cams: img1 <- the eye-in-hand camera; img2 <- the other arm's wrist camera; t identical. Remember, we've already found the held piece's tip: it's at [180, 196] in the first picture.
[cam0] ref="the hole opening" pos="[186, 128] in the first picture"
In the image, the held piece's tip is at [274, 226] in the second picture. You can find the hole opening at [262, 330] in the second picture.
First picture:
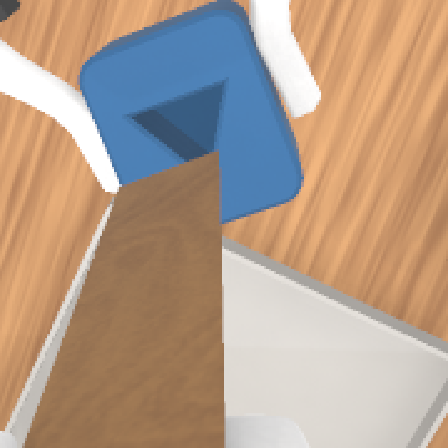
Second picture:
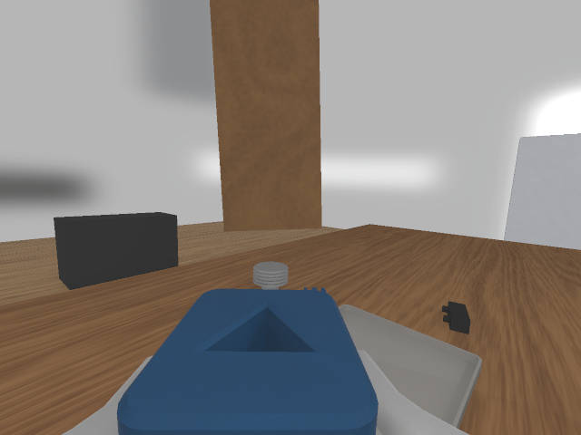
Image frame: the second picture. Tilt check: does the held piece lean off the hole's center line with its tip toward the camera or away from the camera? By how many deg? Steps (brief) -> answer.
Tip at [274, 226]
30 mm back along its center line: [268, 79]
If it were straight, that would be at [277, 78]
The difference has a component of 1.1 px away from the camera
At about 2.03 px/mm, that's 1.1 / 2.03 = 0.5 mm
Its tail end leans asin(0.5 / 30) = 1° that way, so its tip points toward the camera
So: 1 deg toward

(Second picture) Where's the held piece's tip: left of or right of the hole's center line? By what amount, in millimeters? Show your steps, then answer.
Tip at [274, 226], hole at [262, 330]
Gap along the axis ≈ 20.5 mm
Pushed straight in, it lands at [272, 314]
Its miss has a component of 9.4 px right
Scale that way ≈ 4.65 px/mm
Offset = 9.4 / 4.65 = 2.0 mm
So: 2.0 mm right

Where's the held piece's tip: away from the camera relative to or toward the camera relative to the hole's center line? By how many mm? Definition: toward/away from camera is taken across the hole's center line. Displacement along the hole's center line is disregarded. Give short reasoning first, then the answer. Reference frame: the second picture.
The second picture: tip at [274, 226], hole at [262, 330]
The first picture: tip at [180, 196], hole at [186, 128]
Let g be the gap along the axis, d the offset away from the second picture's camera, and s the offset to the right in the second picture
s ≈ 2.0 mm
In the second picture it looks 20.9 mm out along the axis: 0.86 g + 0.51 d - 0.01 s = 20.9
In the first picture it looks 2.9 mm across the axis (right is positive): 0.69 d - 0.73 s = 2.9
Solving: g = 20.6 mm, d = 6.3 mm
So: 6.3 mm away

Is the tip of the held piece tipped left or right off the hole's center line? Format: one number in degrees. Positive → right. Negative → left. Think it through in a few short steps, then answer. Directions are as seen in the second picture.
Tip at [274, 226]
30 mm back along its center line: [268, 79]
If it were straight, that would be at [277, 78]
The difference has a component of 8.4 px left
At about 4.99 px/mm, that's 8.4 / 4.99 = 1.7 mm
Its tail end leans asin(1.7 / 30) = 3° that way, so its tip points right
So: 3

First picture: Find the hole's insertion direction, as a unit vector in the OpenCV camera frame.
[0.11, -0.16, 0.98]

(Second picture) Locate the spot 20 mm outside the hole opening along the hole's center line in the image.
[264, 233]

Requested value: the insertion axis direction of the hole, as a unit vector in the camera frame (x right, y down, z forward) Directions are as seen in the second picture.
[-0.03, 0.99, 0.14]

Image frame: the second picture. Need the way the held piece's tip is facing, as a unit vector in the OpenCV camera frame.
[0.03, 0.99, 0.13]

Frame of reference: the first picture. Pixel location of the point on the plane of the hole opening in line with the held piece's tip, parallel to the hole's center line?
[191, 159]

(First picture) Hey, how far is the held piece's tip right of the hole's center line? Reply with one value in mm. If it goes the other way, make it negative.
2.7

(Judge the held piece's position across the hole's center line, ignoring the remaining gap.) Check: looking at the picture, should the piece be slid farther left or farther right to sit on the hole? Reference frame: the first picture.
Farther left
